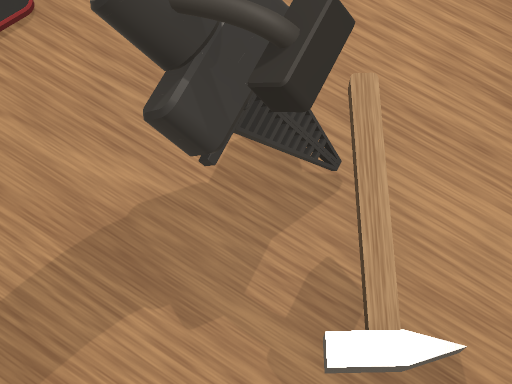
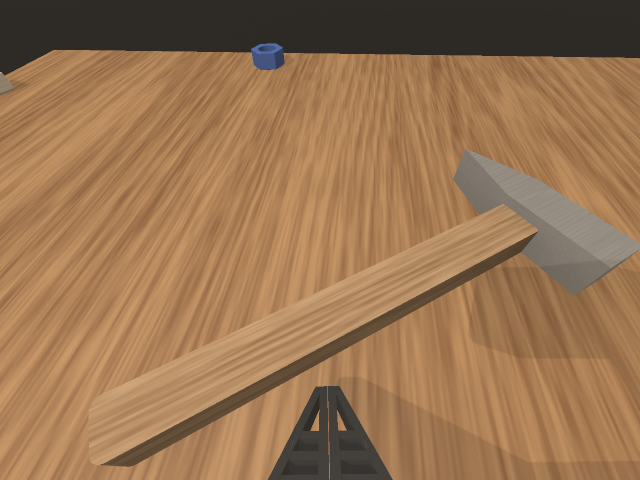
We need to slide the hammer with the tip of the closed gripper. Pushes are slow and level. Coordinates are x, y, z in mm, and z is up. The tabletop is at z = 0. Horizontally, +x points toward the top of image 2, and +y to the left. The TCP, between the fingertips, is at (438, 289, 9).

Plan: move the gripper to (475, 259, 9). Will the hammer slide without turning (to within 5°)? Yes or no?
No

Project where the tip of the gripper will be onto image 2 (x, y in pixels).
(401, 286)

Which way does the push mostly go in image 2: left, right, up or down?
up

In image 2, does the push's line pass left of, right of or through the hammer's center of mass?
Left of it

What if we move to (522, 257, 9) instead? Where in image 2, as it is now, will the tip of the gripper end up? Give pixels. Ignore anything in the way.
(389, 202)

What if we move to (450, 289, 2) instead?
(327, 359)
